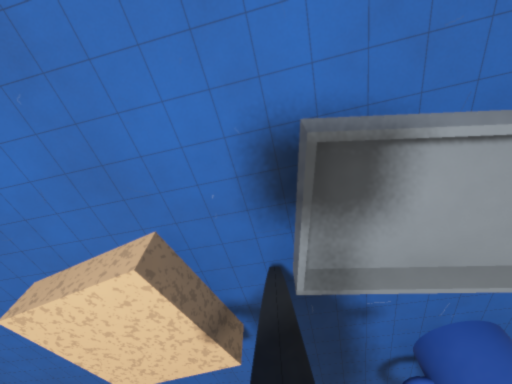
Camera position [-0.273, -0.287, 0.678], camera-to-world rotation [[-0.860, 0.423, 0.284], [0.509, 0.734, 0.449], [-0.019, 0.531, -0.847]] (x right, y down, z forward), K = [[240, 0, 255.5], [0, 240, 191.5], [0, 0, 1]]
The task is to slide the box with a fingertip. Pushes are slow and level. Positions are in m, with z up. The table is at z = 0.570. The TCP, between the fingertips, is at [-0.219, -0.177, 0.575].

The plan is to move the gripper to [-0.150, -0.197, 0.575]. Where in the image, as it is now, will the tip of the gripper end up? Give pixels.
[171, 285]

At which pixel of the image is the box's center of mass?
[137, 323]

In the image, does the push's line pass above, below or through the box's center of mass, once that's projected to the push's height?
Above it

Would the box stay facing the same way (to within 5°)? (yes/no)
no

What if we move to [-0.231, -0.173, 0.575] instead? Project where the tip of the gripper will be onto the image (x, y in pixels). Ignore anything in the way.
[294, 266]
